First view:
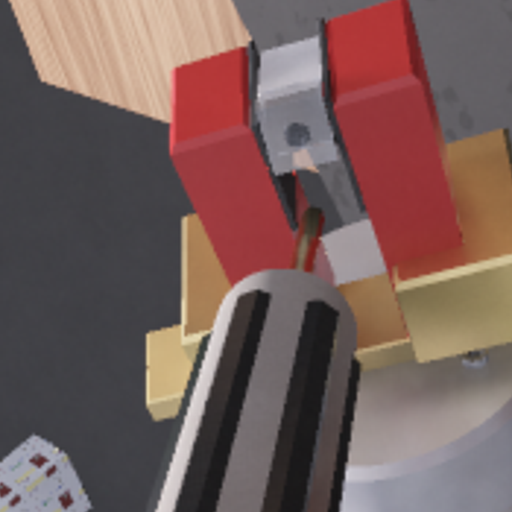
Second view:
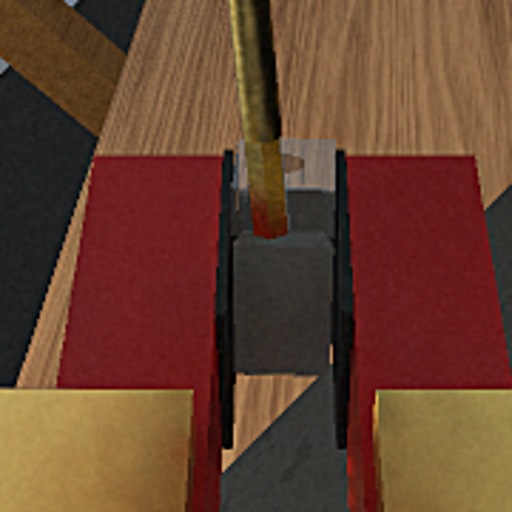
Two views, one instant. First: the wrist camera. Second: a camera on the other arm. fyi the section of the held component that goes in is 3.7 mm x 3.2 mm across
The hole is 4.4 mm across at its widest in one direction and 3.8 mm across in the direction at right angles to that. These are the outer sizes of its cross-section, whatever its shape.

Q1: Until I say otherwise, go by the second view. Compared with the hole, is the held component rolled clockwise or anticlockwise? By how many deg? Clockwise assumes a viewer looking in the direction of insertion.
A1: Hard to tell from this view: probably between 26° clockwise and 4° anticlockwise. I'd look again from closer, or from another side.
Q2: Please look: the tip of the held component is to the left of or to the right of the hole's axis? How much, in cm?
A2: 0.1 cm left
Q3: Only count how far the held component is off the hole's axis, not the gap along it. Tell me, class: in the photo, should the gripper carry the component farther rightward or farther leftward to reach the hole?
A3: It should carry it farther rightward.
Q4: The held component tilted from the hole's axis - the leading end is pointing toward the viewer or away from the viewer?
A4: toward
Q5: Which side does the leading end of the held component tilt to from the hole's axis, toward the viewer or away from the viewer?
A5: toward
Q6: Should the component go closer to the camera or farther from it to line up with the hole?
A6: Farther
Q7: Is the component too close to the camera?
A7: Yes.
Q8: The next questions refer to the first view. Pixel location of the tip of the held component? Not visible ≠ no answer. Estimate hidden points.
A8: (313, 215)
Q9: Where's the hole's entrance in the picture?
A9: (297, 135)
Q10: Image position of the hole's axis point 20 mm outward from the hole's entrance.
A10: (295, 197)
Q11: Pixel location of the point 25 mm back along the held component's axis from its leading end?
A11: (295, 294)
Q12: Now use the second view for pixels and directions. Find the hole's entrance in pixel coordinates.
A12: (285, 163)
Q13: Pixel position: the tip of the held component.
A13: (271, 231)
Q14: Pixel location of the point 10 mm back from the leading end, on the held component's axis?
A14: (262, 134)
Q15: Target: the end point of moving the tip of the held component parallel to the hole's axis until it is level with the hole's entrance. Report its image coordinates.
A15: (271, 234)
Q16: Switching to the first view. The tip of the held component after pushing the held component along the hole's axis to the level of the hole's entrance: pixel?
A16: (313, 214)
